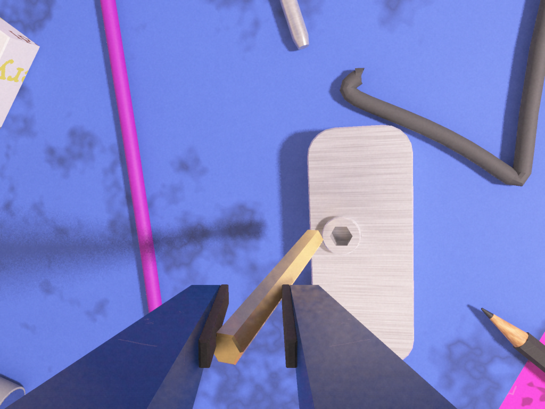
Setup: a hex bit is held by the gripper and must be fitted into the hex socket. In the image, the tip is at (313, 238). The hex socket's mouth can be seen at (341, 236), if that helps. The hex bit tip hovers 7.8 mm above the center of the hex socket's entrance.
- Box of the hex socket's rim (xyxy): [330, 226, 351, 245]
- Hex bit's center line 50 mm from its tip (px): (270, 293)
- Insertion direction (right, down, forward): [0.22, -0.13, 0.97]
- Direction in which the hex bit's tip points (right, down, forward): [0.33, -0.23, 0.92]
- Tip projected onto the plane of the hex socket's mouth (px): (315, 234)
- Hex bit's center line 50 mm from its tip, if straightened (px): (289, 276)

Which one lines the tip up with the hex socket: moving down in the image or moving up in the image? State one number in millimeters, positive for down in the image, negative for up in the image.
0.3

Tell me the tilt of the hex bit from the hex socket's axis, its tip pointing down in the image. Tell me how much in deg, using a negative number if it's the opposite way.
-6

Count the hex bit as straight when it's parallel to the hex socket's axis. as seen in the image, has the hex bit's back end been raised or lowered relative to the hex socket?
it's been lowered.

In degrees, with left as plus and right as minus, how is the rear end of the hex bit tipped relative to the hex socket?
+7°
